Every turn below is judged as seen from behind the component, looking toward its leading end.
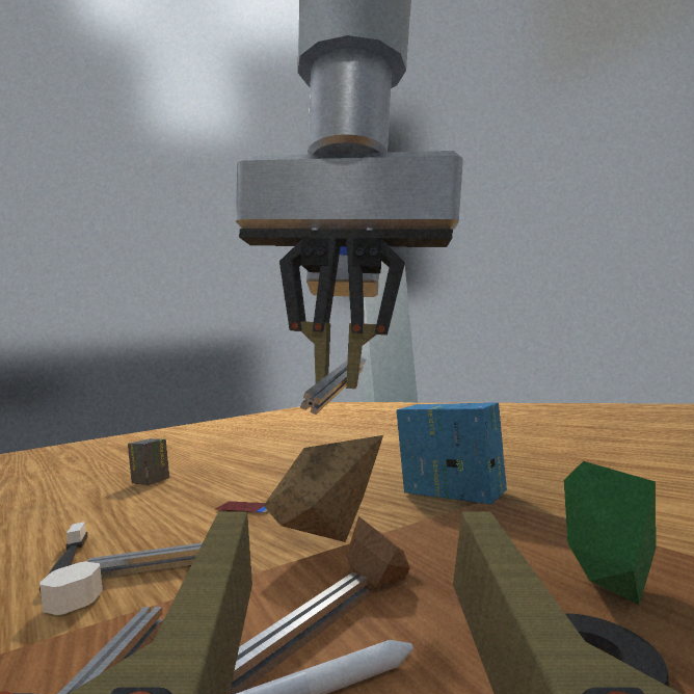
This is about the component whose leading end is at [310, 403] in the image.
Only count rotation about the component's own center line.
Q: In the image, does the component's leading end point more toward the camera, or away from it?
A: Toward

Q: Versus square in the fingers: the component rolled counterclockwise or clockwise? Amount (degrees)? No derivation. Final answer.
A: Counterclockwise, 17°

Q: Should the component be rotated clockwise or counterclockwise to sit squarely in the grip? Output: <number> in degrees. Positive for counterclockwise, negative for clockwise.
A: -17
